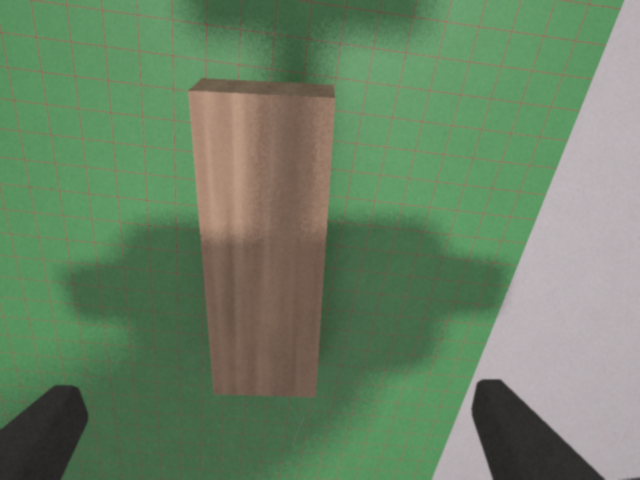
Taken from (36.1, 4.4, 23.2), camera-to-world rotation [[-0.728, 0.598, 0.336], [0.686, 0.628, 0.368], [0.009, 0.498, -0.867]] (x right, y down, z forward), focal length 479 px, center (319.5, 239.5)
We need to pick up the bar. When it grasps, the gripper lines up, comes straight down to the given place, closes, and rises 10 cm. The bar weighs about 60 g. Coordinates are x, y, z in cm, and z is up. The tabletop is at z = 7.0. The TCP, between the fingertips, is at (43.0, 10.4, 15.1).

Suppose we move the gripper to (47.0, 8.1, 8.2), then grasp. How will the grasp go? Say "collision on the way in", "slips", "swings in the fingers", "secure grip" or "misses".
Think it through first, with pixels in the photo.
Open fingertips: (47, 276) and (297, 273)
Their height above the table: 1.2 cm
Way in: a finger hits the bar at (309, 291).
Answer: collision on the way in

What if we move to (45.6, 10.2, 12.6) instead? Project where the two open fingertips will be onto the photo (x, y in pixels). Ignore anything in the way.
(64, 373) and (374, 369)
